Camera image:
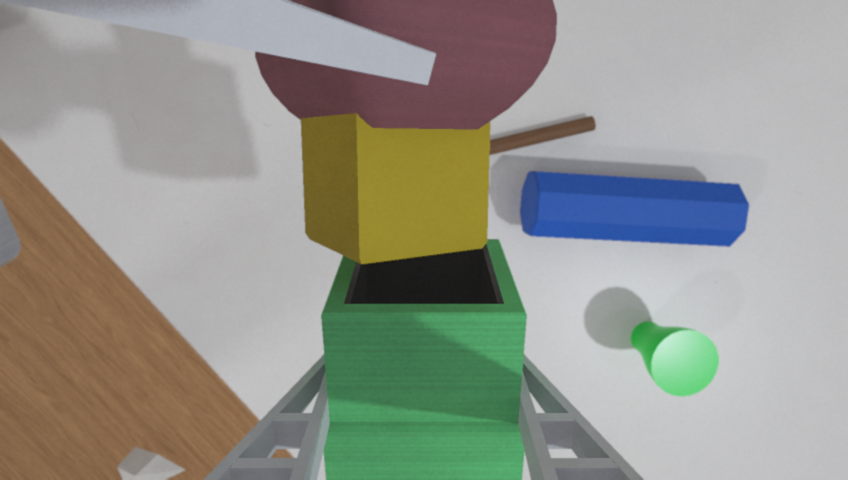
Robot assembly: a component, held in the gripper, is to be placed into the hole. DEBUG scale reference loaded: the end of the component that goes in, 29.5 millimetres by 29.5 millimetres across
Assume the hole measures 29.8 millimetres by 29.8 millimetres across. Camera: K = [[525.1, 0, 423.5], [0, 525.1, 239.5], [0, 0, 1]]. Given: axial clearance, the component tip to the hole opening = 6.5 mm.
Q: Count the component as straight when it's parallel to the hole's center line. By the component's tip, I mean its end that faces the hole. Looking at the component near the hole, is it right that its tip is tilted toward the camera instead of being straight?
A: Yes
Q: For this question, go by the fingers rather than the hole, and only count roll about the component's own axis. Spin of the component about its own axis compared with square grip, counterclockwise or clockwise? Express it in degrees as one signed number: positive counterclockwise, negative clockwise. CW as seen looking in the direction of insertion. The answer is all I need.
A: 32
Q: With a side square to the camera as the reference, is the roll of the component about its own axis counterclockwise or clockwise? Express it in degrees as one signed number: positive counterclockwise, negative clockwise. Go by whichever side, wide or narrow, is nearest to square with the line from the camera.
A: 28
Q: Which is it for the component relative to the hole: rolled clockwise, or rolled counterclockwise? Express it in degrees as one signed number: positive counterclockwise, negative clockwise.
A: 32
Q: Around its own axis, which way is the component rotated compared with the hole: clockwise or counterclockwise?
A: Counterclockwise
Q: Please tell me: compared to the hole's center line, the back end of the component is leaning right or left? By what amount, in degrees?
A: 0°
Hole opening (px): [423, 270]
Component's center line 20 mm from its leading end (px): [391, 151]
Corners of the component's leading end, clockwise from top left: [309, 239], [414, 229], [482, 248], [361, 264]
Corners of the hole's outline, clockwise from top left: [364, 245], [483, 245], [498, 301], [349, 301]
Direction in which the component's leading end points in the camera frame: [0.00, 0.98, 0.19]
